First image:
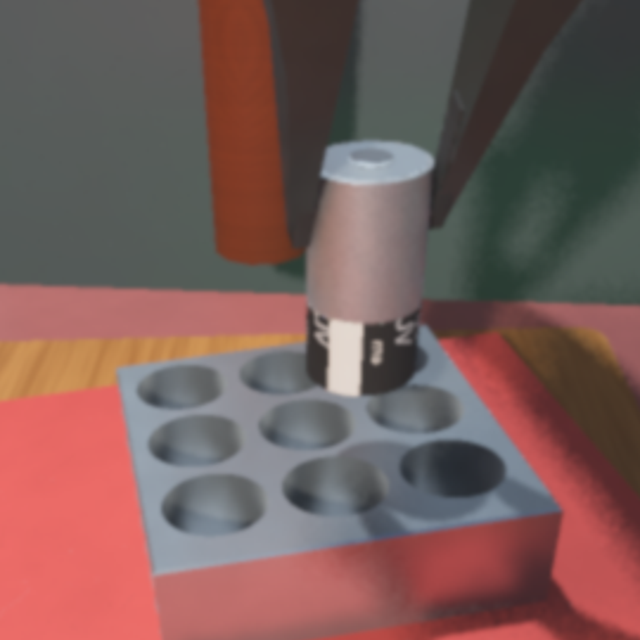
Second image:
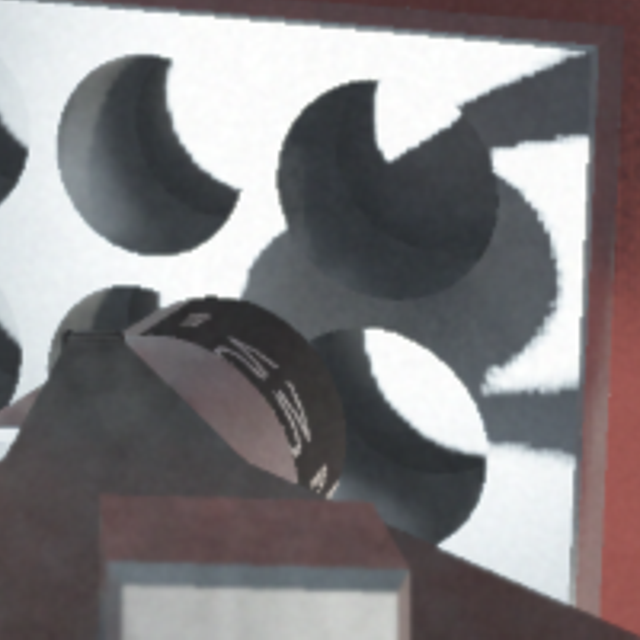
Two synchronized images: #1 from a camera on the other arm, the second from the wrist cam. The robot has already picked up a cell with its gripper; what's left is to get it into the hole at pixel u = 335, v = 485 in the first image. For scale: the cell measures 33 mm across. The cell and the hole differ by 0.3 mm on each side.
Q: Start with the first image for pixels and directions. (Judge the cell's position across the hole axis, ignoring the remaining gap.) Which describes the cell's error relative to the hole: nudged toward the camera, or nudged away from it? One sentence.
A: It's nudged away from the camera.

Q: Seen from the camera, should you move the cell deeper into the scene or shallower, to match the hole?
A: Shallower

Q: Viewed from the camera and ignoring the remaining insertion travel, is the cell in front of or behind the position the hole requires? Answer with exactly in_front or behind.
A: behind

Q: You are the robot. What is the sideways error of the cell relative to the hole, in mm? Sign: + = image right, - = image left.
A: +7.2 mm

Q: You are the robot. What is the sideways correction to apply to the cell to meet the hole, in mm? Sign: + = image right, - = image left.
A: -7.2 mm

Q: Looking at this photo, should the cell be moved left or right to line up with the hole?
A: It should be moved left.
